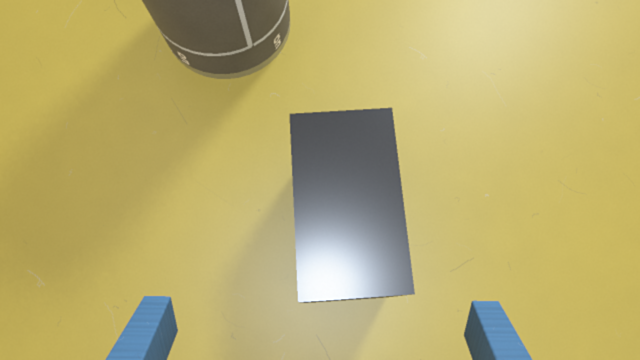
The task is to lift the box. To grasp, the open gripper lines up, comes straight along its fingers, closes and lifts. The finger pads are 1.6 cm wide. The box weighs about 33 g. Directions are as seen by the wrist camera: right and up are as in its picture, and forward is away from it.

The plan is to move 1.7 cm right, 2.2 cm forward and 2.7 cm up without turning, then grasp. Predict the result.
It's held firmly, and lifts cleanly.

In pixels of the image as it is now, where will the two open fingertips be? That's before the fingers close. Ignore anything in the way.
(241, 222) and (493, 226)

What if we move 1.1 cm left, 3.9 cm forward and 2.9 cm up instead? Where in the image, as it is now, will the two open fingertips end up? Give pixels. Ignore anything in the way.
(179, 213) and (407, 216)

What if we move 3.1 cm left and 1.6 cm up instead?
(77, 265) and (369, 269)
